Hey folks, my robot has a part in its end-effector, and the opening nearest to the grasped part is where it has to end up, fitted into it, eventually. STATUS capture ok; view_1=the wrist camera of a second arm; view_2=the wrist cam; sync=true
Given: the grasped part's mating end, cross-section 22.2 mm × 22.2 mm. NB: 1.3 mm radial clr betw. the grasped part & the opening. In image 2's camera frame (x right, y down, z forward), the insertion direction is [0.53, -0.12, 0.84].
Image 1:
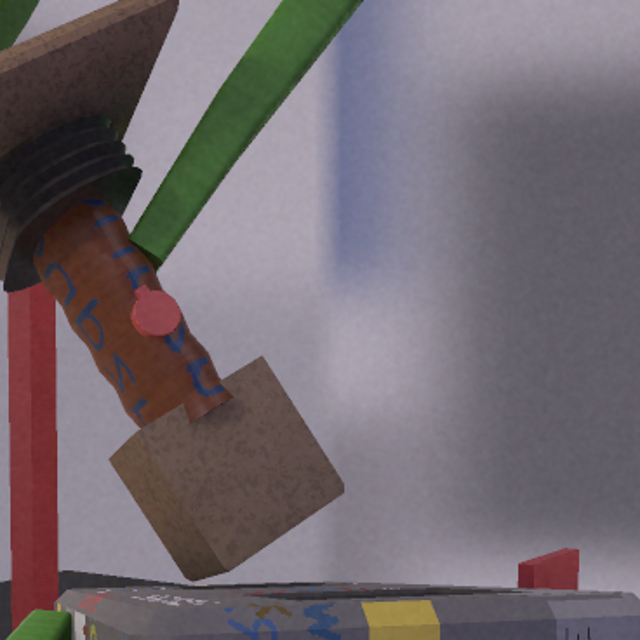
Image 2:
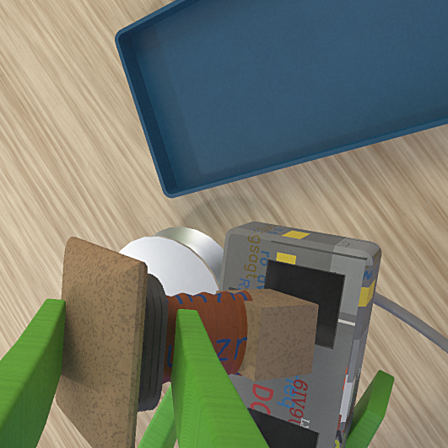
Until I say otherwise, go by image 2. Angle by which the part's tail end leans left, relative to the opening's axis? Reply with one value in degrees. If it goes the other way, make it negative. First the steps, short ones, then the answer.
Tip at [291, 328]
50 mm back along its center line: [159, 339]
If it were straight, that would be at [236, 383]
The difference has a component of 90.3 px left
At about 3.46 px/mm, that's 90.3 / 3.46 = 26.1 mm
Its tail end leans asin(26.1 / 50) = 31° that way, so its tip points right
Answer: 31
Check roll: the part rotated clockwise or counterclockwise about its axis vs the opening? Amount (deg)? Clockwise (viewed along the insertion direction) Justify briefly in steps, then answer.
Across its tip, its midline runs from [288, 359] to [294, 297]
Matched to the opening, that would run from [286, 358] to [296, 298]
So it's rolled about 5° counterclockwise
Answer: counterclockwise, 5°
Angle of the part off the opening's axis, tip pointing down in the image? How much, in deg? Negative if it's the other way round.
5
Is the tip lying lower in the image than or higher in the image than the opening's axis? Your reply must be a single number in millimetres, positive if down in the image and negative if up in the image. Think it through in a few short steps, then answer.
Tip at [291, 328], opening at [299, 303]
Gap along the axis ≈ 7.2 mm
Pushed straight in, it lands at [296, 323]
Its miss has a component of 20.2 px down in the image
Scale that way ≈ 2.85 px/mm
Offset = 20.2 / 2.85 = 7.1 mm
Answer: 7.1
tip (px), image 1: [265, 539]
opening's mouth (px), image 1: [255, 585]
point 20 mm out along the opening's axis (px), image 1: [252, 459]
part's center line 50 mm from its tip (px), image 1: [86, 259]
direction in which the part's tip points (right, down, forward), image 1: [0.54, 0.84, 0.05]
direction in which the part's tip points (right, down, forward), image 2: [0.89, 0.02, 0.45]
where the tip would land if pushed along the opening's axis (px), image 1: [267, 586]
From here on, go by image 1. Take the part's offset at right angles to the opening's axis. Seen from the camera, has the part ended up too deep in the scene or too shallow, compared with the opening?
Too shallow
